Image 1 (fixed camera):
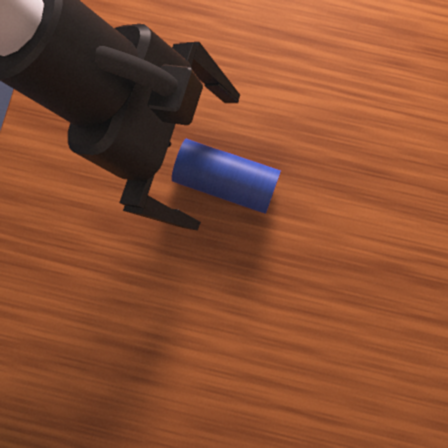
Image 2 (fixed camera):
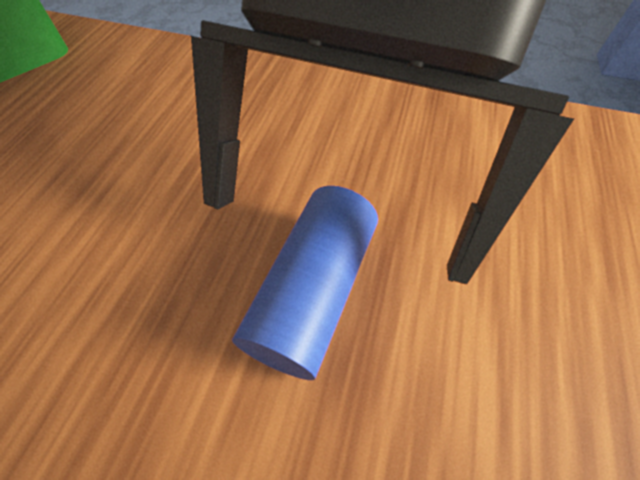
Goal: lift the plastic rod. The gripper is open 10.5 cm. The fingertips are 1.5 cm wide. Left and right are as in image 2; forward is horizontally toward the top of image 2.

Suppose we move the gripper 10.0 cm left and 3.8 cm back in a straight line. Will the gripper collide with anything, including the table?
Yes
